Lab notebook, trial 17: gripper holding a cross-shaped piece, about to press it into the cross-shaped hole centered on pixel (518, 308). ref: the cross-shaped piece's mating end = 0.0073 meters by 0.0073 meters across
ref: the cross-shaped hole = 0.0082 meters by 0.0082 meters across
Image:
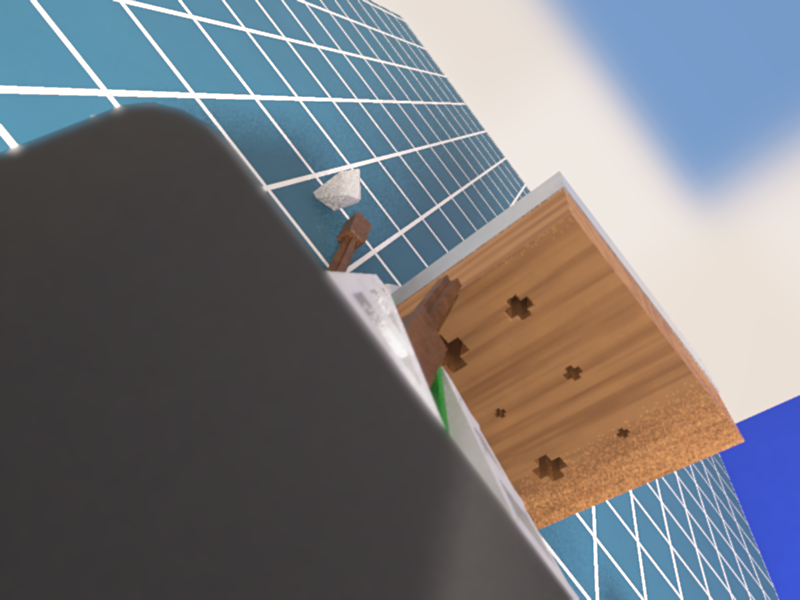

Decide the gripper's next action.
Tilt the cross-shaped piece's rear end 3° right and 13° away from the camera, pivoting on its tip. Roll it 9° counterclockwise, as seen from its rear end. Move the cross-shaped piece 21.3 mm right and 6.1 mm away from the camera. Then guide it straight in.
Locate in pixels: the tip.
(449, 287)
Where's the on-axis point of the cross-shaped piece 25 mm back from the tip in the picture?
(435, 307)
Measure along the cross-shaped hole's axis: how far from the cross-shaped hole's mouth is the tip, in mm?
3.0 mm
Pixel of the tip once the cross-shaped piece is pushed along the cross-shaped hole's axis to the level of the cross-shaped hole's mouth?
(450, 283)
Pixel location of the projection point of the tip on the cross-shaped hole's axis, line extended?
(519, 313)
